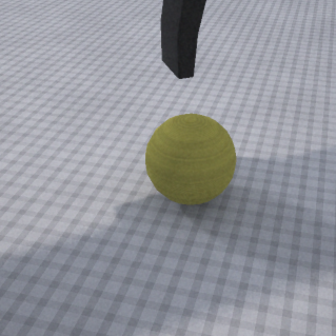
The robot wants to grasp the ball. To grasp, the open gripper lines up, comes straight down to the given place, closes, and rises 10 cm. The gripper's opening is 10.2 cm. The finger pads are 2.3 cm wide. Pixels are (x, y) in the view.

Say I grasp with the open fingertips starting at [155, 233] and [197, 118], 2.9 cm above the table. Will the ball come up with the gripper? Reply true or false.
true
